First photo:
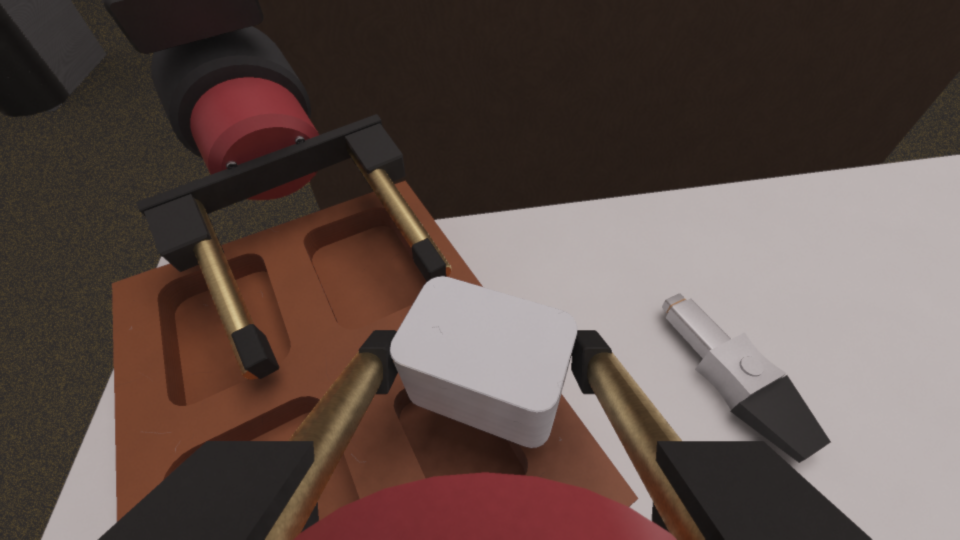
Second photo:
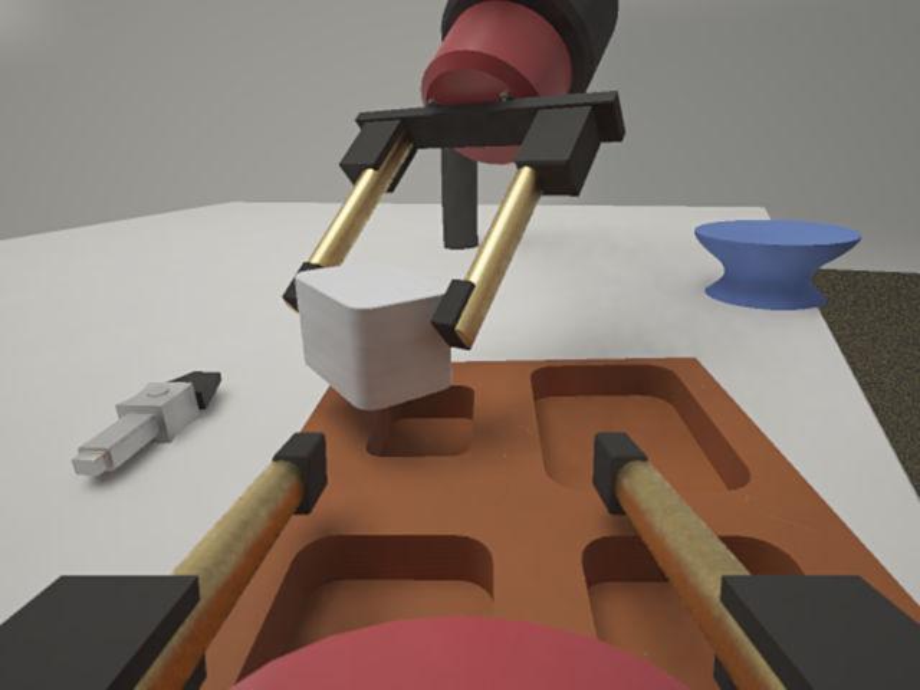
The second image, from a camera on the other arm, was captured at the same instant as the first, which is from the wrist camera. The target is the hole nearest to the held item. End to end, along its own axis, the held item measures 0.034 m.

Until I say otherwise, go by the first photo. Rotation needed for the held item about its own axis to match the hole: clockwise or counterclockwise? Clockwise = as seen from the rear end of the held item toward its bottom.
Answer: Clockwise
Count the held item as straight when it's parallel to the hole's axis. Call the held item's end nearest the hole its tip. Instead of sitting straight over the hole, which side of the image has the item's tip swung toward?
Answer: Right
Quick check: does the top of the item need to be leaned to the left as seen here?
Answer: No.
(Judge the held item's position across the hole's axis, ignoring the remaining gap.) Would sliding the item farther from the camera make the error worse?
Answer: Yes
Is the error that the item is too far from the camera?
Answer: Yes
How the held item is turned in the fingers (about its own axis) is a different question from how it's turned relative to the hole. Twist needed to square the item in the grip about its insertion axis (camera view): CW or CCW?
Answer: CCW
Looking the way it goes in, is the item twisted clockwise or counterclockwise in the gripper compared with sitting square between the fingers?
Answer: It's twisted clockwise in the gripper.
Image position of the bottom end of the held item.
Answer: [487, 380]
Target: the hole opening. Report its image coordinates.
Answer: [457, 431]
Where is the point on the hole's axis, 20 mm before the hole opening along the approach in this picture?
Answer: [454, 412]
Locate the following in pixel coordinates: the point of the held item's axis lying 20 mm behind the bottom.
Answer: [485, 355]
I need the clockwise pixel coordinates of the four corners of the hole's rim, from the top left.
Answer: [388, 396], [465, 356], [535, 471], [448, 528]
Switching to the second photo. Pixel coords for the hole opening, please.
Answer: [425, 416]
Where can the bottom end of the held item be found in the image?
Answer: [375, 371]
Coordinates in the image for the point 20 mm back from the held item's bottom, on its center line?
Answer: [371, 319]
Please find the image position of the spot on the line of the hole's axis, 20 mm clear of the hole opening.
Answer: [421, 368]
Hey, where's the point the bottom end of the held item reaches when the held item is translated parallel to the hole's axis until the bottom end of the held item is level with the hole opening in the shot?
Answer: [380, 422]
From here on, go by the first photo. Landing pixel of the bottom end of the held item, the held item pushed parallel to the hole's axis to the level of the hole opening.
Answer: [487, 402]
